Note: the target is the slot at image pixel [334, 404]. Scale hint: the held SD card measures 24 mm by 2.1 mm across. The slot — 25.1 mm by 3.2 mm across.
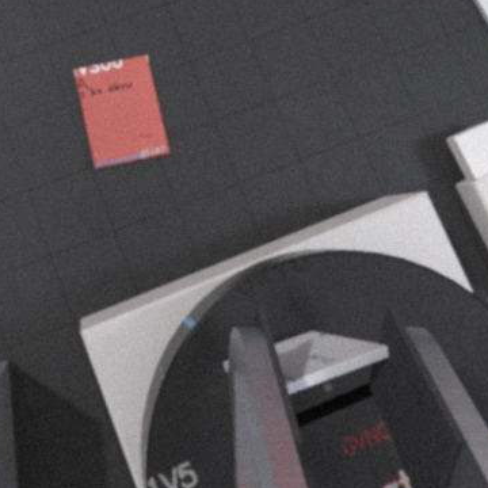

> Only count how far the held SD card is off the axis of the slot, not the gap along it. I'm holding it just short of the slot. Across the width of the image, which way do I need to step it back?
To the right.
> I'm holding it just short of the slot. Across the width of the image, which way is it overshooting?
To the left.
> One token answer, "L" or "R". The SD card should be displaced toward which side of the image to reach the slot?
R
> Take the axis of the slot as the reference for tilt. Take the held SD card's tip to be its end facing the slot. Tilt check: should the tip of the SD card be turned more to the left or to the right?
right
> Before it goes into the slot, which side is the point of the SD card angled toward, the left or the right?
It's angled toward the left.
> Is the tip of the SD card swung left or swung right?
It's swung left.
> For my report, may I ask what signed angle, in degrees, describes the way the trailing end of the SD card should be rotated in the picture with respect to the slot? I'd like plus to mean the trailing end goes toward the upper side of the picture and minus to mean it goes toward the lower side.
-3°
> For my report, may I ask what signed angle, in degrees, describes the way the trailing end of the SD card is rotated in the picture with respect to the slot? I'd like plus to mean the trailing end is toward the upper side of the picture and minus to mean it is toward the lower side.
+3°
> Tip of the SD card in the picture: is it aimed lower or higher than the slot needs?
lower
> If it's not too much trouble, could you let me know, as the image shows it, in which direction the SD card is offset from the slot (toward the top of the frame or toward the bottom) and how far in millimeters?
Toward the top of the frame, 13 mm
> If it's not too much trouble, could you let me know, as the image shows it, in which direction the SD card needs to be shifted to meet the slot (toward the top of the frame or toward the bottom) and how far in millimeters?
Toward the bottom of the frame, 13 mm
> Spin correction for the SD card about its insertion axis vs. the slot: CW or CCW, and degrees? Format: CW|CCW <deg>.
CCW 5
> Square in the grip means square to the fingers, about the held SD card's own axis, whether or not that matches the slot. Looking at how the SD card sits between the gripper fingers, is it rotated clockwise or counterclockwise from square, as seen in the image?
Counterclockwise
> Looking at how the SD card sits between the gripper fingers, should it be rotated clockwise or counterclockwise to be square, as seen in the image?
Clockwise
